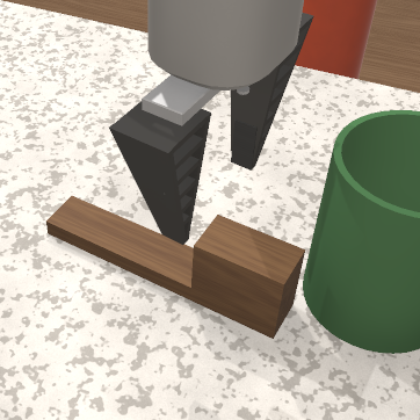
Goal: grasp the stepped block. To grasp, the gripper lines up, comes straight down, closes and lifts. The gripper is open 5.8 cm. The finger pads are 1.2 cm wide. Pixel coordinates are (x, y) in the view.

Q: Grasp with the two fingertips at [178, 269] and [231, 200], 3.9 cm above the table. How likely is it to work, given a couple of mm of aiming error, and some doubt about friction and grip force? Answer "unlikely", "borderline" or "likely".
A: likely
